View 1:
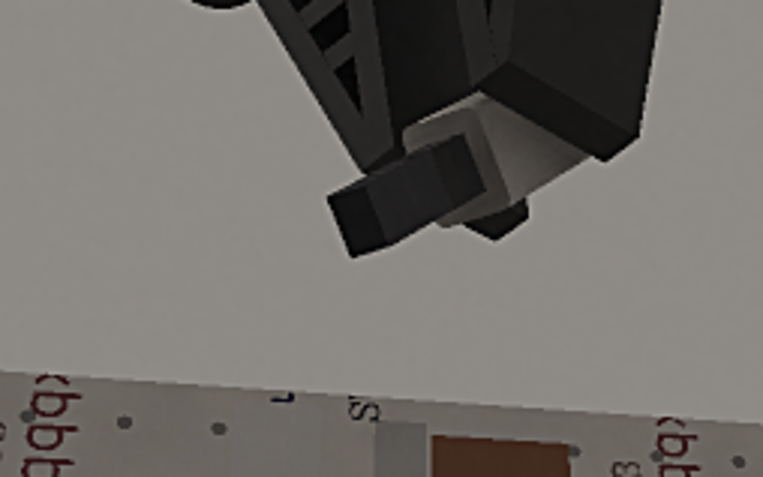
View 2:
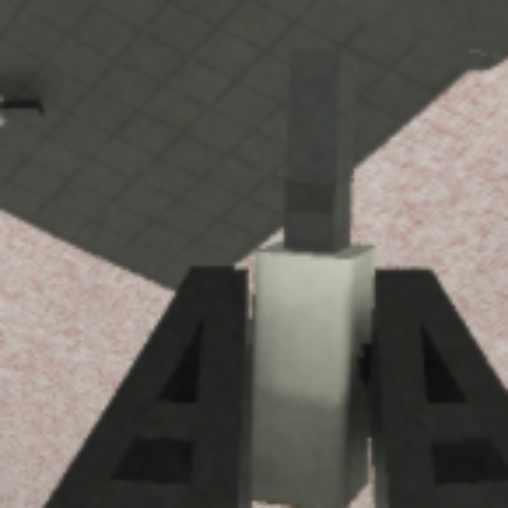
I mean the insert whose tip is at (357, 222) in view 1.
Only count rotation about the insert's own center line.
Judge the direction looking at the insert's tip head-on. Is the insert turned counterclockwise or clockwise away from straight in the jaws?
clockwise
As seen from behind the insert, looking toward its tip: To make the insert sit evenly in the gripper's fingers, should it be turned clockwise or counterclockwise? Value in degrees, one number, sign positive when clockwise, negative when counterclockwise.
16
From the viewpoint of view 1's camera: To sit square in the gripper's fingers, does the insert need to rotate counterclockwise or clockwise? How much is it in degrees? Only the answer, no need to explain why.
16° counterclockwise
